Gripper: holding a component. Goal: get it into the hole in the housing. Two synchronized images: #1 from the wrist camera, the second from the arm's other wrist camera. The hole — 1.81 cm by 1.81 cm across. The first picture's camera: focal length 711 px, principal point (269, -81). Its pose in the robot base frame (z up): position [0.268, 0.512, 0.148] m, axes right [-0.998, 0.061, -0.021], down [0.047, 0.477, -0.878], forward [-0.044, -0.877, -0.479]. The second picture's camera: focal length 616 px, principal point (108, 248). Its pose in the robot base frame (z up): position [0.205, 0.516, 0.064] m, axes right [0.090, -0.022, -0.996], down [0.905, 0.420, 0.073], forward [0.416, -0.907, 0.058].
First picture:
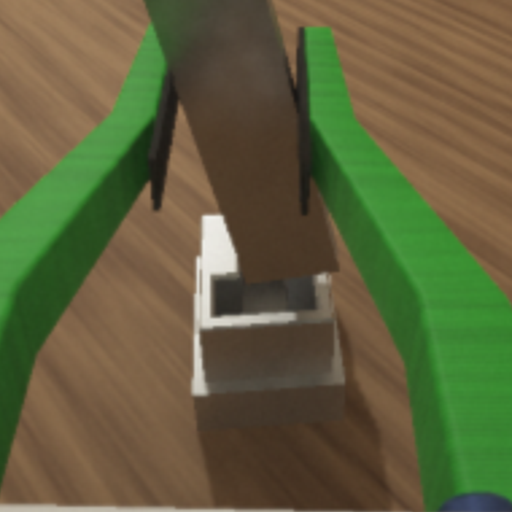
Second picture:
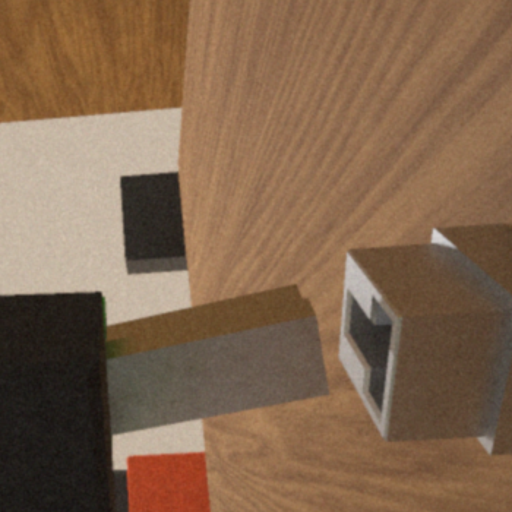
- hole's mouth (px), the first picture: (263, 263)
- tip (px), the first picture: (291, 237)
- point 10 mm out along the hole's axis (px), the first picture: (261, 227)
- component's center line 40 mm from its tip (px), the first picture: (238, 60)
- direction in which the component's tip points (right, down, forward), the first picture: [0.22, 0.87, 0.45]
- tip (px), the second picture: (310, 325)
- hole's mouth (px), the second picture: (364, 340)
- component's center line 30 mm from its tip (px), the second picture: (134, 362)
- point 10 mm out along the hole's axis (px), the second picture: (304, 344)
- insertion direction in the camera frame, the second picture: [1.00, -0.07, -0.06]
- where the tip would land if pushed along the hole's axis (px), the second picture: (372, 321)
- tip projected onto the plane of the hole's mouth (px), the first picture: (292, 273)
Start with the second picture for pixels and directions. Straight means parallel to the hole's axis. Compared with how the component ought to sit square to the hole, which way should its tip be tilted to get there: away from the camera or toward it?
Away from the camera
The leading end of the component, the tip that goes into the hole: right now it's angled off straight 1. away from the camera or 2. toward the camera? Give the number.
2
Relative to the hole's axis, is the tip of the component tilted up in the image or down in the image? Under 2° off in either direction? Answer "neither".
up
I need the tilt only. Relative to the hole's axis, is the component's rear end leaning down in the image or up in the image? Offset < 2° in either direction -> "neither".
down
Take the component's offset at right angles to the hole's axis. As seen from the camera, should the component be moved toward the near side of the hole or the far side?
far
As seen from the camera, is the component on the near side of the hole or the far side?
near
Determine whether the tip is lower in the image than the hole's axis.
no
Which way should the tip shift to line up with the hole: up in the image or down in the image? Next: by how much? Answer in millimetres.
down, 3.0 mm
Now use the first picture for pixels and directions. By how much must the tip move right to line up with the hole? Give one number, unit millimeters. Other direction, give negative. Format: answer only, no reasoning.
-5.3
